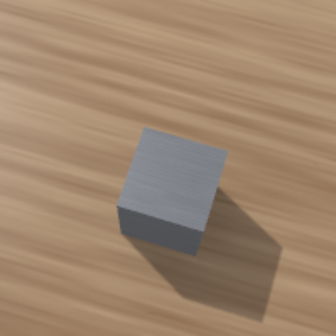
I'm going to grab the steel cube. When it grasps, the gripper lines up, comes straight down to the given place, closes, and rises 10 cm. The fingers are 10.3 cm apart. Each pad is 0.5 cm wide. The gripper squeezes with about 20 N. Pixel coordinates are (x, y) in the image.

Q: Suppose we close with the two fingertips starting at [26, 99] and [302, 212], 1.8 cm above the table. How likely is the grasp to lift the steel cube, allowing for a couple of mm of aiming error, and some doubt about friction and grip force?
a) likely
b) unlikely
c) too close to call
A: c
